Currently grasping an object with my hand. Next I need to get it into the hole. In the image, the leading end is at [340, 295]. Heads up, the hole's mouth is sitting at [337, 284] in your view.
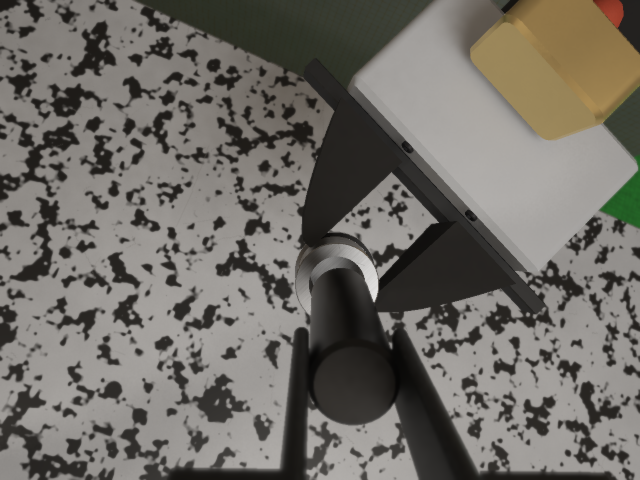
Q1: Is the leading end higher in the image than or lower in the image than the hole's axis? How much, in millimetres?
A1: higher, 0.3 mm

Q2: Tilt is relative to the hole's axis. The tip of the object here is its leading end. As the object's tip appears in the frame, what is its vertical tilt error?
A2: Tip tilted up

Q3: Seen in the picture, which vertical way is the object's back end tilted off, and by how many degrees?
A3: Down, 4.8°

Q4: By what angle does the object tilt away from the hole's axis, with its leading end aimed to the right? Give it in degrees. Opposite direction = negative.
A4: -0.4
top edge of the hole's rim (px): [337, 256]
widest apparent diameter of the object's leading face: 50 px
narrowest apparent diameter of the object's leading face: 48 px
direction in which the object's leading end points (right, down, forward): [-0.01, -0.17, 0.99]
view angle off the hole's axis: 10.0 degrees

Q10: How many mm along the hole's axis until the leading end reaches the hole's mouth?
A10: Can't tell exactly from nearly end-on: probably 18 to 37 mm. A look from the side would settle it.
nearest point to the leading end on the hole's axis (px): [339, 296]
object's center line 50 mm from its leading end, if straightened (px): [348, 340]
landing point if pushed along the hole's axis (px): [338, 283]
